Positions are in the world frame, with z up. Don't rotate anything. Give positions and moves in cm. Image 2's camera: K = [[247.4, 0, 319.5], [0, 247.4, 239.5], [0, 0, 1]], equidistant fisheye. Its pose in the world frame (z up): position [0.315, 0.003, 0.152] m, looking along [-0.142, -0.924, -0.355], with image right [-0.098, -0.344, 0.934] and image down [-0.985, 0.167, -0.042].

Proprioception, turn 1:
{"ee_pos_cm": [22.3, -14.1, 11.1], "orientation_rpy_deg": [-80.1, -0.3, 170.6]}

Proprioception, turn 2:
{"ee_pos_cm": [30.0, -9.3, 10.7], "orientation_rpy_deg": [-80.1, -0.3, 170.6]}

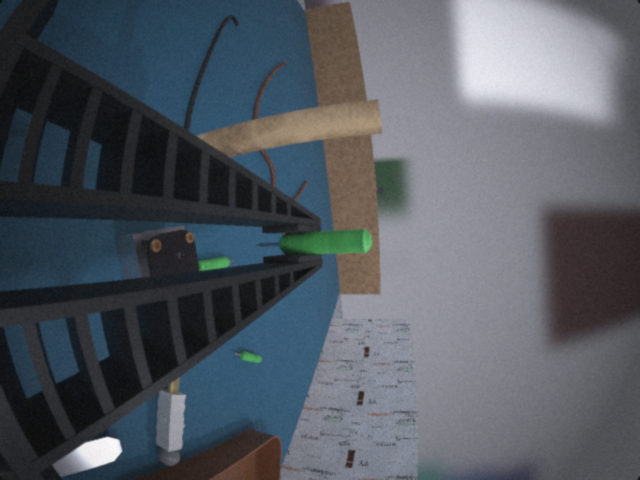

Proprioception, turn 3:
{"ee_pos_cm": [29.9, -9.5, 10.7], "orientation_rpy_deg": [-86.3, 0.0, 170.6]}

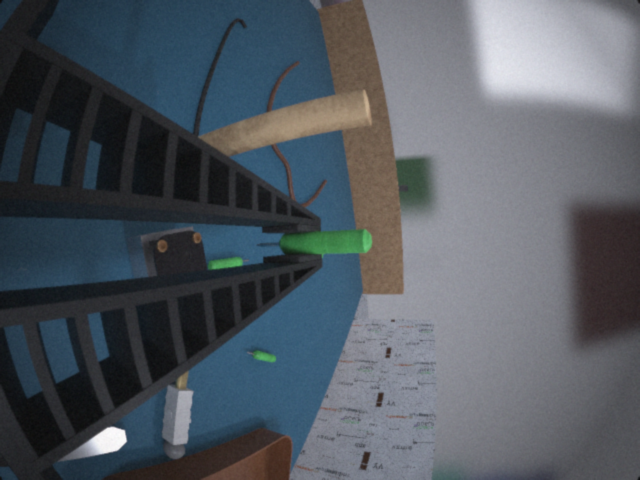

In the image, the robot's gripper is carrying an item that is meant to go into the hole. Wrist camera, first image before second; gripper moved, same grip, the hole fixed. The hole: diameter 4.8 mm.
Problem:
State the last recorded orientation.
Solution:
[-86.3, 0.0, 170.6]
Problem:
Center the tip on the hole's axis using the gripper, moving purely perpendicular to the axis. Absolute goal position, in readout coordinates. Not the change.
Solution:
[29.4, -9.5, 10.7]
